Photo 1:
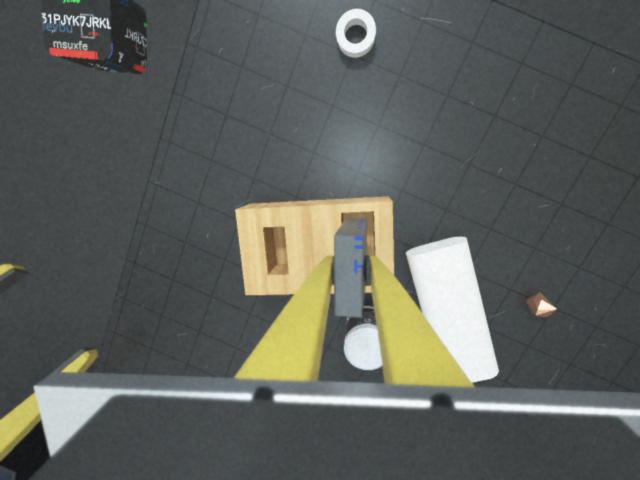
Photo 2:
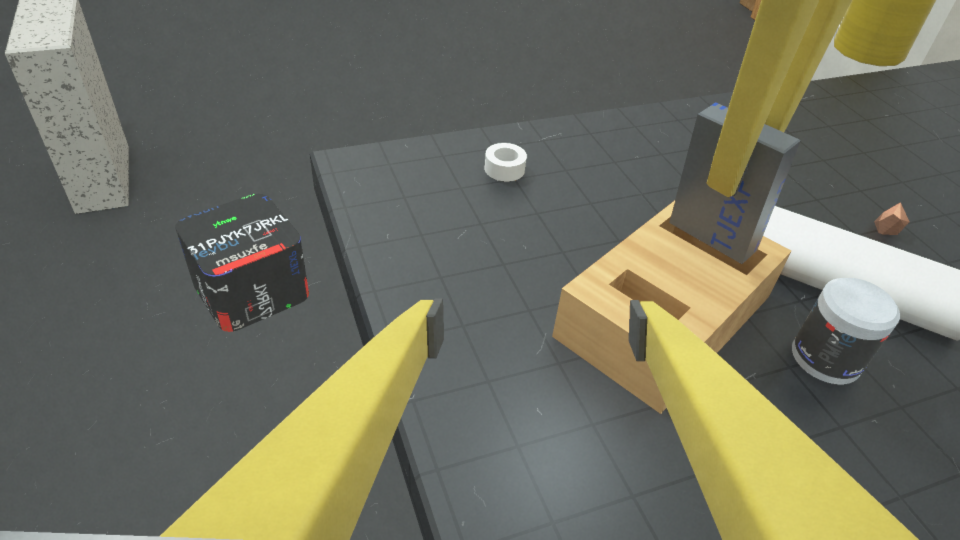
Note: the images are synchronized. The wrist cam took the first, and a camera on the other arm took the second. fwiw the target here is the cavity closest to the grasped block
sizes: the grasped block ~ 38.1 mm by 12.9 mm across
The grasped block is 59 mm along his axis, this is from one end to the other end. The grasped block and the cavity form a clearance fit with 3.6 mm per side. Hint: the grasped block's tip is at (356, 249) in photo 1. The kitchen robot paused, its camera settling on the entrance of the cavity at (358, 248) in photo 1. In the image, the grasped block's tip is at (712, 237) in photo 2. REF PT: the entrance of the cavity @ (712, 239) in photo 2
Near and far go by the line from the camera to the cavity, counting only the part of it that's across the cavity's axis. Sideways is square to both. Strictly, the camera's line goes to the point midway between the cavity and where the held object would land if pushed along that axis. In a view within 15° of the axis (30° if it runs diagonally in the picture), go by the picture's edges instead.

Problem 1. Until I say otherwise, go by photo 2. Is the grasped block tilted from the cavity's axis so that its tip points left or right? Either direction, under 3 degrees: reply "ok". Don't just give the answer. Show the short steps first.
Tip at (712, 237)
20 mm back along its center line: (723, 202)
If it were straight, that would be at (725, 202)
The difference has a component of 2.0 px left
At about 2.4 px/mm, that's 2.0 / 2.4 = 0.8 mm
Its rear end leans asin(0.8 / 20) = 2° that way, so its tip points right
Answer: ok
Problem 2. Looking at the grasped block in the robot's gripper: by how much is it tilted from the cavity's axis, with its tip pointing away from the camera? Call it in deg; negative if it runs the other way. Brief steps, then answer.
If it were straight, the grasped block would be seen about 53° from end-on
It's seen about 51° from end-on
Its rear end leans 53 - 51 = 2° toward the camera, so its tip points away from the camera
Answer: 2
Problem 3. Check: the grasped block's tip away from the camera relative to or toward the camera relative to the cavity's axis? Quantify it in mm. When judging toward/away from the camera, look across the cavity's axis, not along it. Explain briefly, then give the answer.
Photo 2: tip at (712, 237), cavity at (712, 239)
Photo 1: tip at (356, 249), cavity at (358, 248)
Let g be the gap along the axis, d the offset away from photo 2's camera, and s the offset to the right in photo 2
s ≈ -0.5 mm
In photo 2 it looks 1.1 mm out along the axis: 0.8 g + 0.6 d = 1.1
In photo 1 it looks -1.5 mm across the axis (right is positive): 0.94 d + 0.35 s = -1.5
Solving: g = 2.4 mm, d = -1.4 mm
Answer: 1.4 mm toward
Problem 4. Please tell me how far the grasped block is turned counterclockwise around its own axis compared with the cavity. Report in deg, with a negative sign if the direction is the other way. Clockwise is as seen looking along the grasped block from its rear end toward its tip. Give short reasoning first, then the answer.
Across its tip, its midline runs from (678, 218) to (748, 257)
Matched to the cavity, that would run from (676, 219) to (749, 256)
So it's rolled about 3° clockwise
Answer: -3
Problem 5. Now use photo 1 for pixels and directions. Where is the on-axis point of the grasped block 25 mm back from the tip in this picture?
(353, 259)
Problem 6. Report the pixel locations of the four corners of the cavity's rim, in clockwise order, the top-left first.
(340, 212), (374, 211), (376, 282), (344, 283)
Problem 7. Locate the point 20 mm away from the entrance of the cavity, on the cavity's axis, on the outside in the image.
(358, 256)
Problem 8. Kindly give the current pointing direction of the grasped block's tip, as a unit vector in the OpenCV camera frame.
[0.16, -0.19, 0.97]
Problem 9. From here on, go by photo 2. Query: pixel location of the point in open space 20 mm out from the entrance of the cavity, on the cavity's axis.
(725, 205)
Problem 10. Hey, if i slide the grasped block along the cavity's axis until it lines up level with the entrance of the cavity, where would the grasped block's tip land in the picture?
(710, 241)
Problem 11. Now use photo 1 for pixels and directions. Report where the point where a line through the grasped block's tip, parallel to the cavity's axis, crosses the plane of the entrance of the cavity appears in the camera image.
(356, 248)
